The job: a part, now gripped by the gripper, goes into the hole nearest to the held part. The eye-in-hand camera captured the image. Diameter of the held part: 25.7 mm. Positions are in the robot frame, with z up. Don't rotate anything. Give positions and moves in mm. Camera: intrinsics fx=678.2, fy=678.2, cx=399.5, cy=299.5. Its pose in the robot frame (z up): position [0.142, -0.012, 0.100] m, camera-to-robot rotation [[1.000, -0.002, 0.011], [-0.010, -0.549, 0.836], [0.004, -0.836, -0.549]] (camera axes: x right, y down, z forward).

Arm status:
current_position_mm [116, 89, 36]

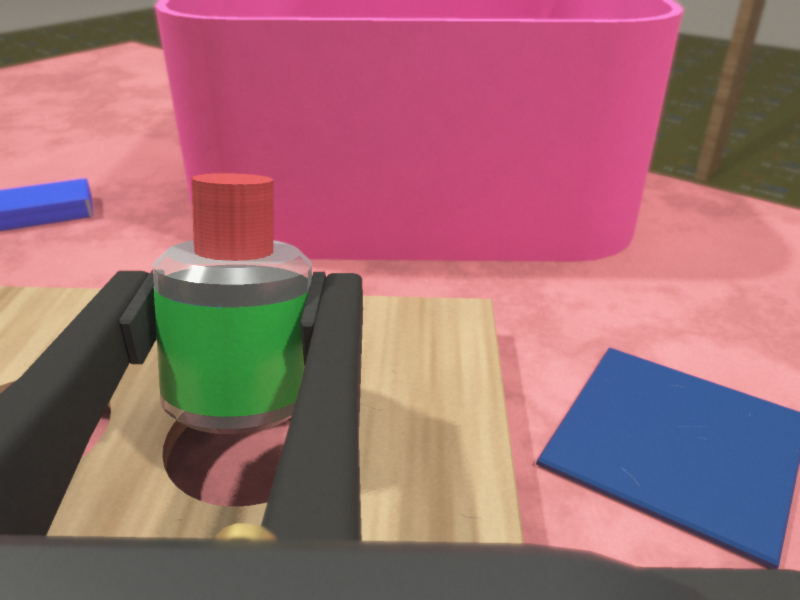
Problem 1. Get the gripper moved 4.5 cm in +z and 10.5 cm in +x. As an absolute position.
[221, 89, 81]
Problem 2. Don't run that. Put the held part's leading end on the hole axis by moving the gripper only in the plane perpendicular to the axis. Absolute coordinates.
[118, 89, 36]
